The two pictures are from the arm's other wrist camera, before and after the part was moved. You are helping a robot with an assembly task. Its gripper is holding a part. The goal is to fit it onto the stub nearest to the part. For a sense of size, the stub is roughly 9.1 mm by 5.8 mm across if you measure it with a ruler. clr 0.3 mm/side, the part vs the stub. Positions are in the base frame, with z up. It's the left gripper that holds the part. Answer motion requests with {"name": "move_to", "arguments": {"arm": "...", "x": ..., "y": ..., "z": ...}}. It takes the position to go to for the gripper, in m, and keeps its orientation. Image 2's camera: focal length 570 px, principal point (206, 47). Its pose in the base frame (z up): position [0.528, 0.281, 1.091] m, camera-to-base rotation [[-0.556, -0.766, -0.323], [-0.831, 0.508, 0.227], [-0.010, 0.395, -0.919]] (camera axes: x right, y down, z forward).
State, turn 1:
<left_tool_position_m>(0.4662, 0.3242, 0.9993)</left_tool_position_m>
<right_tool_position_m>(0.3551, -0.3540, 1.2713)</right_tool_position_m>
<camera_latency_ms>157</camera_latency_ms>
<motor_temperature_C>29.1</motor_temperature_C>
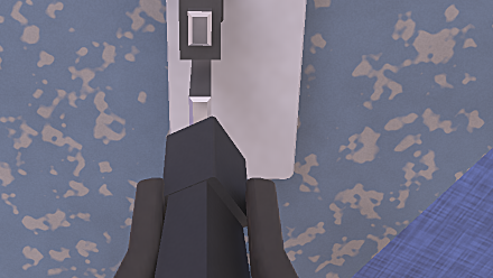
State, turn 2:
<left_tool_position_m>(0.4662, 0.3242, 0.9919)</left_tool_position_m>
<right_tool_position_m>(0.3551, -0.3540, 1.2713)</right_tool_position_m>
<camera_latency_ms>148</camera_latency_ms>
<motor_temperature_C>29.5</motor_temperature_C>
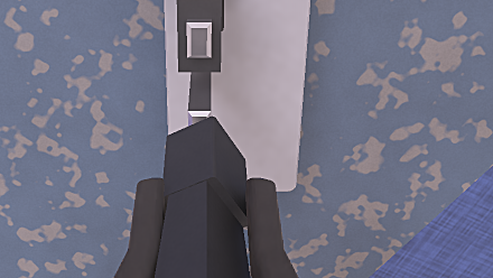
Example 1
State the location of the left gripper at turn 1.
(0.4662, 0.3242, 0.9993)

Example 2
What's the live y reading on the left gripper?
0.3242 m
